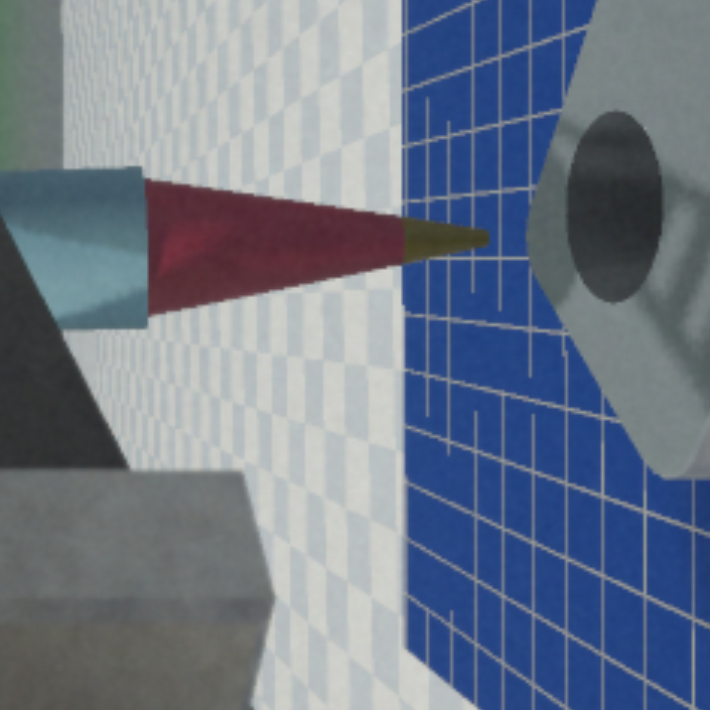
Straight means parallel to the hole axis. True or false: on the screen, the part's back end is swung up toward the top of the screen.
False
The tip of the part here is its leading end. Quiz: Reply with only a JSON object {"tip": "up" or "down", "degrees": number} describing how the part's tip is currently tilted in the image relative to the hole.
{"tip": "up", "degrees": 2}
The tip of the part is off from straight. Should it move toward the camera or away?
away
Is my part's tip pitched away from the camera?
No.
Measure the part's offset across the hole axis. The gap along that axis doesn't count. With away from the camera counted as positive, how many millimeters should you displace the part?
-1 mm
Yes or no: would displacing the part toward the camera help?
Yes
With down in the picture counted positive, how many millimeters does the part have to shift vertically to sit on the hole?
-3 mm
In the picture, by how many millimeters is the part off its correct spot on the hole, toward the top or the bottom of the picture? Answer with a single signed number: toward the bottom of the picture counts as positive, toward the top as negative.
+3 mm
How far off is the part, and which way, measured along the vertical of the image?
3 mm toward the bottom
